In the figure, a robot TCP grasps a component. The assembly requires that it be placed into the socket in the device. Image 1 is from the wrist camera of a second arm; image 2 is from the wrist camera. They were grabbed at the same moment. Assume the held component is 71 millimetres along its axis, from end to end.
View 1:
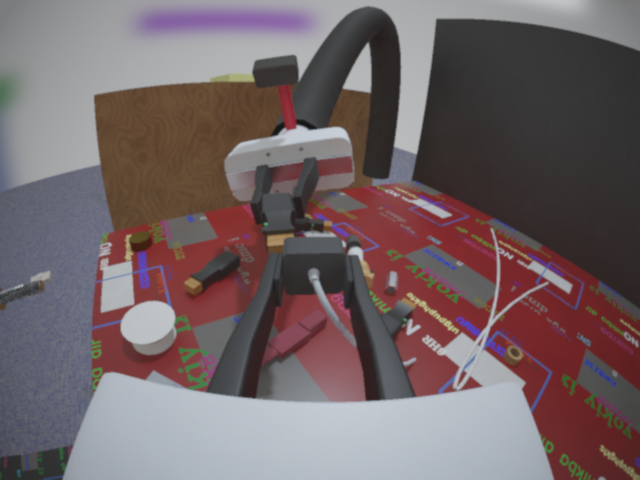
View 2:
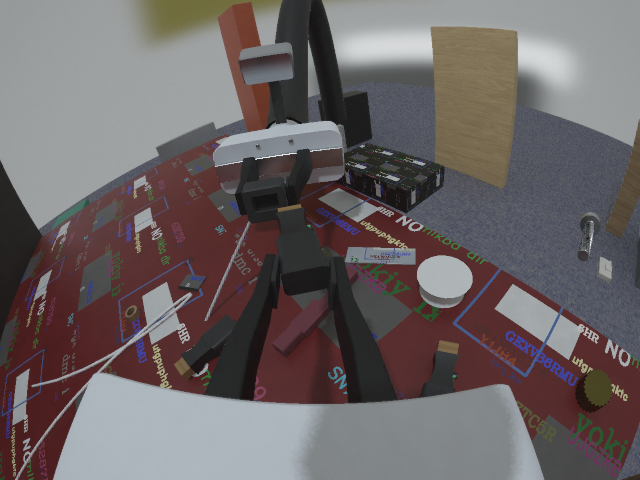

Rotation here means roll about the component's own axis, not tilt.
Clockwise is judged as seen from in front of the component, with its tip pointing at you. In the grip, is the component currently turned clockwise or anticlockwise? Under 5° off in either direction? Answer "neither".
Clockwise
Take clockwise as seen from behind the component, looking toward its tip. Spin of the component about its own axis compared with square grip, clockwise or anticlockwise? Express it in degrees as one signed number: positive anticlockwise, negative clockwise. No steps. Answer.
+9
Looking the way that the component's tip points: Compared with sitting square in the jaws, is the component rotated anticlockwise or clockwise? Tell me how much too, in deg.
9° anticlockwise
